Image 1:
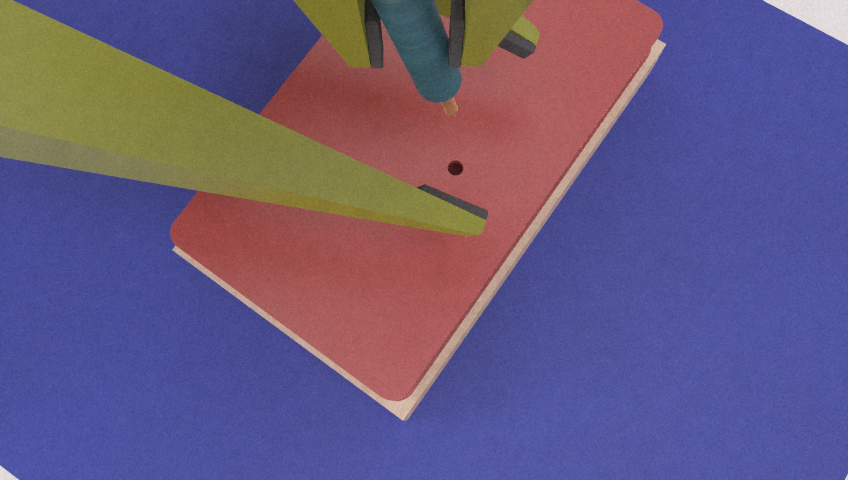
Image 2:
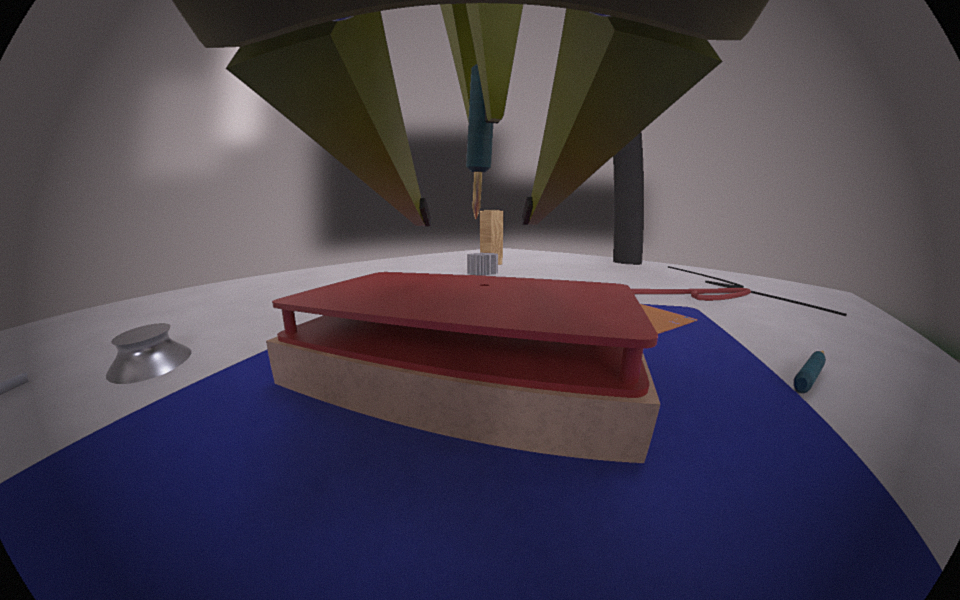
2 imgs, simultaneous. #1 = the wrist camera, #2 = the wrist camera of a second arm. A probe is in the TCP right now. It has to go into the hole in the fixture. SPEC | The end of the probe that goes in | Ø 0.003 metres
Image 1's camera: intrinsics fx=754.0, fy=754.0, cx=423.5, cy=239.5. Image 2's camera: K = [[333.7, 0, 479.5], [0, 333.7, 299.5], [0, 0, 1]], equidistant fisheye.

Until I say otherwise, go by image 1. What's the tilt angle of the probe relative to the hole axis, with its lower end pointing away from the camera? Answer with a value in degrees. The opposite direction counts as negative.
1
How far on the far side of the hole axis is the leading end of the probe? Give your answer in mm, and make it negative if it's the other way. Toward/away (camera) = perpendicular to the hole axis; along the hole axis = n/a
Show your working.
Image 1: lower end at x=454, y=117, hole at x=455, y=167
Image 2: lower end at x=475, y=219, hole at x=484, y=285
Let g be the gap along the axis, d the offset away from image 1's camera, and s the offset to the right in image 1
s ≈ -0.1 mm
In image 1 it looks 11.5 mm out along the axis: 0.31 g + 0.95 d = 11.5
In image 2 it looks 25.4 mm out along the axis: 0.98 g - 0.05 d + 0.17 s = 25.4
Solving: g = 26.1 mm, d = 3.6 mm
Answer: 3.6
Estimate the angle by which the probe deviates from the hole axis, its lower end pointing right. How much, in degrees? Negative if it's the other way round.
9
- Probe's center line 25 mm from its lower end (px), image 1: x=434, y=70
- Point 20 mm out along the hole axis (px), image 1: x=455, y=140
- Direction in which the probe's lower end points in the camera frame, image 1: [0.20, 0.21, 0.96]
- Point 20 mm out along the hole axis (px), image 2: x=484, y=234
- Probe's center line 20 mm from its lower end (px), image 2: x=478, y=167
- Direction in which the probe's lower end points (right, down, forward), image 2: [-0.05, 0.93, 0.36]
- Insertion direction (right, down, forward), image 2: [0.00, 0.97, 0.22]
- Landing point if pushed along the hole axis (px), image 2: x=476, y=285
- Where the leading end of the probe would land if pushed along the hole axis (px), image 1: x=454, y=155
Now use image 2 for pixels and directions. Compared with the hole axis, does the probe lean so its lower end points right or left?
Left
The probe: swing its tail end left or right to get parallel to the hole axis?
Left
